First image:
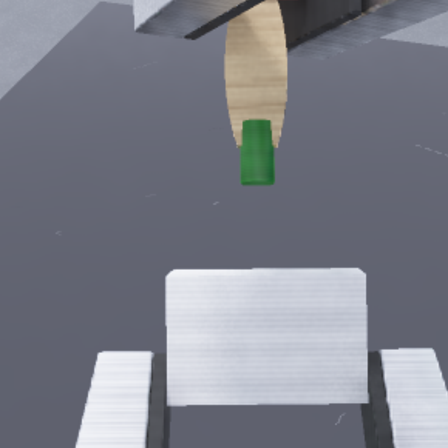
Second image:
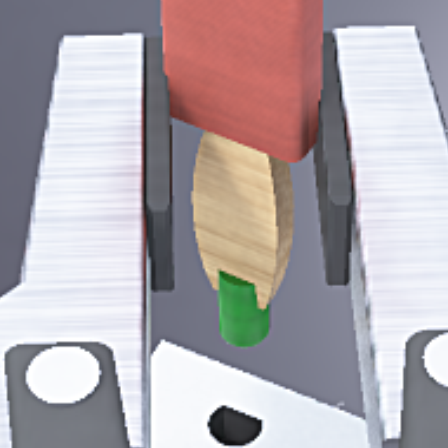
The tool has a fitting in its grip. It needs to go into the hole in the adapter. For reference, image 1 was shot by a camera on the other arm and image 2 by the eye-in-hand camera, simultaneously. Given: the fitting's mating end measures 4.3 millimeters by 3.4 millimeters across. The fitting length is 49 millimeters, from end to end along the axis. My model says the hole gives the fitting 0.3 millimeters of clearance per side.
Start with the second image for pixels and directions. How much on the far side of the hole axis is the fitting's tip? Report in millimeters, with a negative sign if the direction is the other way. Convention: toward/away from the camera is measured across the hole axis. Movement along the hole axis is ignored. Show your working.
The second image: leading end at (244, 328), hole at (235, 424)
The first image: leading end at (257, 183), hole at (256, 273)
Let g be the gap along the axis, d the offset away from the second image's camera, and s the offset to the right in the second image
s ≈ 0.9 mm
In the second image it looks 7.9 mm out along the axis: 0.62 g + 0.79 d = 7.9
In the first image it looks 11.1 mm out along the axis: 0.99 g - 0.09 d - 0.05 s = 11.1
Solving: g = 11.4 mm, d = 1.1 mm
Answer: 1.1

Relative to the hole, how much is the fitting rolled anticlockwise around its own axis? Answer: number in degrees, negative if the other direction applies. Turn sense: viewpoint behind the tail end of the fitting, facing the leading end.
-3

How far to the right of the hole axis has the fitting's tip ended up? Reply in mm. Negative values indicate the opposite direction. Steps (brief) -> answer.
Leading end at (244, 328), hole at (235, 424)
Gap along the axis ≈ 11.4 mm
Pushed straight in, it lands at (245, 414)
Its miss has a component of 10.0 px to the right
Scale that way ≈ 11.31 px/mm
Offset = 10.0 / 11.31 = 0.9 mm
Answer: 0.9
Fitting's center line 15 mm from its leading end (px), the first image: (256, 65)
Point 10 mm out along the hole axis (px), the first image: (255, 192)
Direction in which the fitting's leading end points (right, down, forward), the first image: [0.01, 1.00, -0.07]
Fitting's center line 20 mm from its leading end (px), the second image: (242, 158)
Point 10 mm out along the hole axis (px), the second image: (234, 349)
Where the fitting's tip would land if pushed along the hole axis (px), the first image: (258, 274)

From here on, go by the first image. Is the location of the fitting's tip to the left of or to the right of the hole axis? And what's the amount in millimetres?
0.2 mm right
